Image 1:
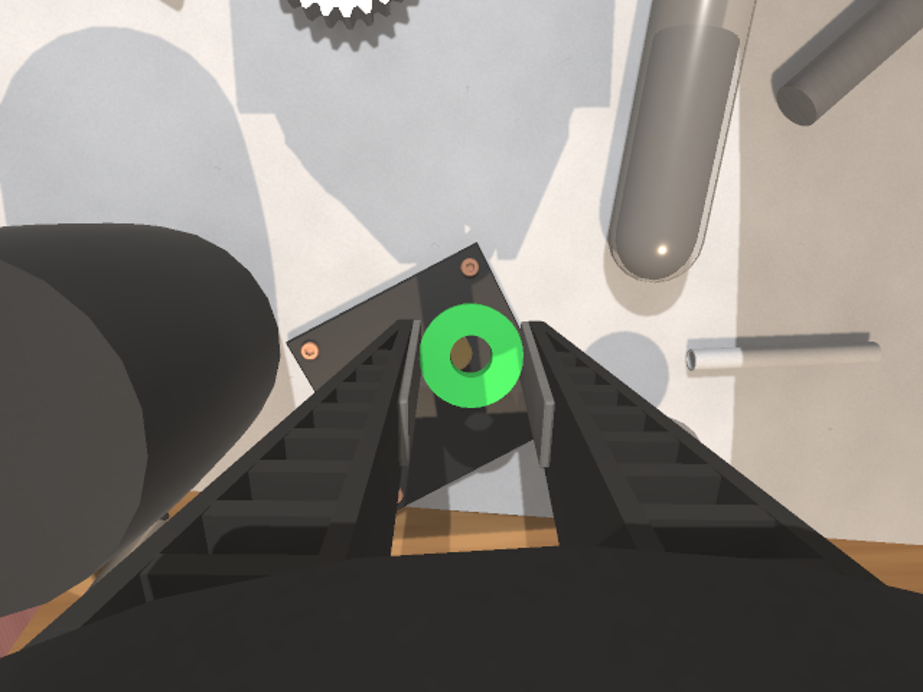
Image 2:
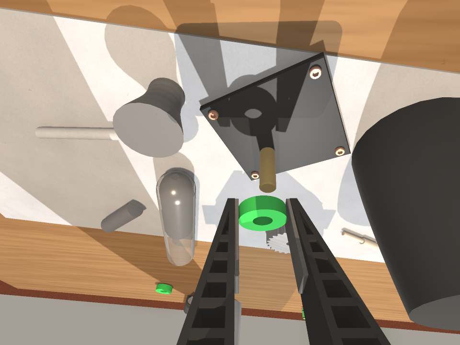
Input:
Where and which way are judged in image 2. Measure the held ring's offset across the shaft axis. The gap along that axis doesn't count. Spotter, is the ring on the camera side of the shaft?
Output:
No
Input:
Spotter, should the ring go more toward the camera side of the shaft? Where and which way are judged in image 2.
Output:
Yes
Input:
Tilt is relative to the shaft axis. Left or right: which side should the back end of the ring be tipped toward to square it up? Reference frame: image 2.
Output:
Left
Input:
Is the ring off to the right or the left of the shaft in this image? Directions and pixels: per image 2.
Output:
The left
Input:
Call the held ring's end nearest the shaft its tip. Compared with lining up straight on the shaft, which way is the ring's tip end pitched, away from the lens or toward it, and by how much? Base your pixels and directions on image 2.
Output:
Toward the lens, 5°
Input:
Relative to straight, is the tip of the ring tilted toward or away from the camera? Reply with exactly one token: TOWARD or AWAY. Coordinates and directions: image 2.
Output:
TOWARD
